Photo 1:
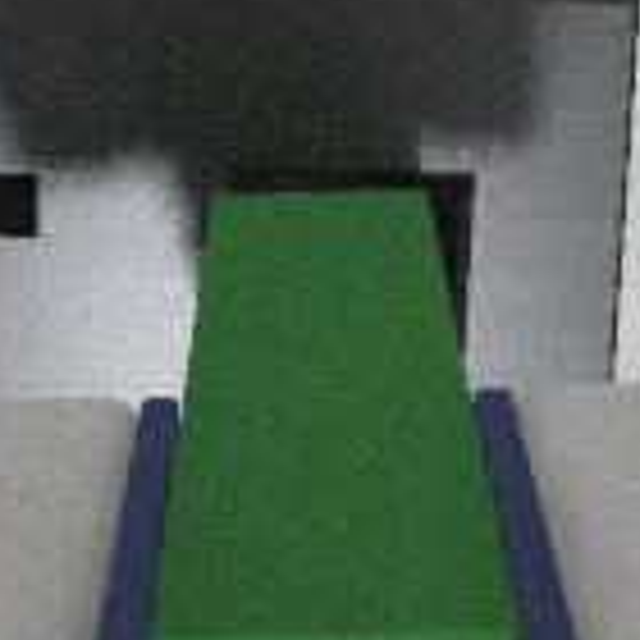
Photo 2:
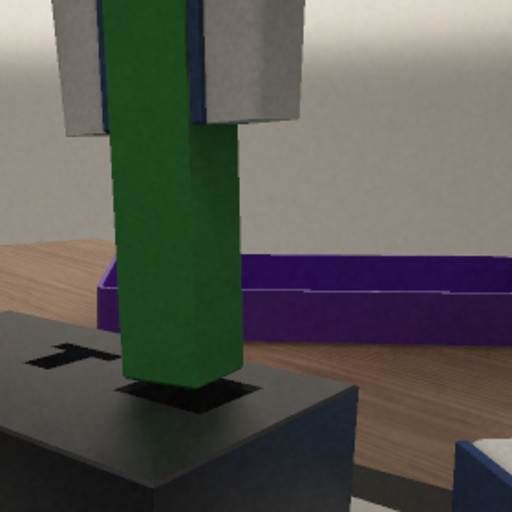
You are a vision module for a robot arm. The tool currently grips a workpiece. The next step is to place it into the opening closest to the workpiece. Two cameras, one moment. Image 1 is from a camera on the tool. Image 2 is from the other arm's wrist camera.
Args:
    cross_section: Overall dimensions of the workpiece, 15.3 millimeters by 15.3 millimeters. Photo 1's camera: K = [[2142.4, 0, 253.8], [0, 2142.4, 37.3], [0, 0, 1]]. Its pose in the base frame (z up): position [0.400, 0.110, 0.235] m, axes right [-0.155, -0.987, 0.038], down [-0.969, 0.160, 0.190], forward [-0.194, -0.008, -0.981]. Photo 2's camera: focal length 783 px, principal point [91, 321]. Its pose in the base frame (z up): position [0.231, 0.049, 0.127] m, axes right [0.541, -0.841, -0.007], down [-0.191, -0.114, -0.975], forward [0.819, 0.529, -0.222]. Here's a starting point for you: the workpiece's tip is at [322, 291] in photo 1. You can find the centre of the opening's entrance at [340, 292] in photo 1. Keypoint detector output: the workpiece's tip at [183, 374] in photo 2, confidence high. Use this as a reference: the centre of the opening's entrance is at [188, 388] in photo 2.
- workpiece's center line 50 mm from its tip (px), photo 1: [333, 618]
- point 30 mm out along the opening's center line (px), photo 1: [380, 447]
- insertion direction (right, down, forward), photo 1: [-0.04, -0.19, 0.98]
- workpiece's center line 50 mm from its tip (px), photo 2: [172, 79]
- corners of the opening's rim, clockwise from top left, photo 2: [119, 389], [179, 369], [256, 387], [198, 411]
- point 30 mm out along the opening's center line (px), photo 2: [191, 216]
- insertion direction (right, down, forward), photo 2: [0.01, 0.97, 0.22]
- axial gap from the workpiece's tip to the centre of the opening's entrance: 0.002 m
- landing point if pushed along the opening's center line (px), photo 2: [183, 386]
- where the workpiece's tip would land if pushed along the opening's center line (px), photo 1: [320, 282]
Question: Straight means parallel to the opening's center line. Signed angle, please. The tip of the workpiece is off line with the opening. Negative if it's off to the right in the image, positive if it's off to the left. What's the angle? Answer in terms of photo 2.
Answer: -3°
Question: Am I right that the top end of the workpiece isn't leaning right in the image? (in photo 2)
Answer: Yes
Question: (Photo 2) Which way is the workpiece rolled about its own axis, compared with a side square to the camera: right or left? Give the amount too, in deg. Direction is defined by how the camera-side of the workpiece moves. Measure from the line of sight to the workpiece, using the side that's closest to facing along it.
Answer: left, 34 deg
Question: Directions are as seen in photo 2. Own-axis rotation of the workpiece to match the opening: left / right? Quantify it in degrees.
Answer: left, 4 deg
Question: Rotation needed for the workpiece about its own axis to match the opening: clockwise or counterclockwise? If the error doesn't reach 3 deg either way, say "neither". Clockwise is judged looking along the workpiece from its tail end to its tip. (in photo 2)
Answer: clockwise
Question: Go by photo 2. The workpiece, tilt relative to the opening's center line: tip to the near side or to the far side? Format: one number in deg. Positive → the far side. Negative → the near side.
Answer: -1
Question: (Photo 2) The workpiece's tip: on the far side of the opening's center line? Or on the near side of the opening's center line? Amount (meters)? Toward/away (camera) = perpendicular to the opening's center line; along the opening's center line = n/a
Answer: far side, 0.002 m
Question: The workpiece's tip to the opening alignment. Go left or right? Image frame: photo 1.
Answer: right
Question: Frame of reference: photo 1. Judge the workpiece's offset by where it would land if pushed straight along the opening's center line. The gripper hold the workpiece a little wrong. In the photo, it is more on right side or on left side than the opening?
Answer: Left side
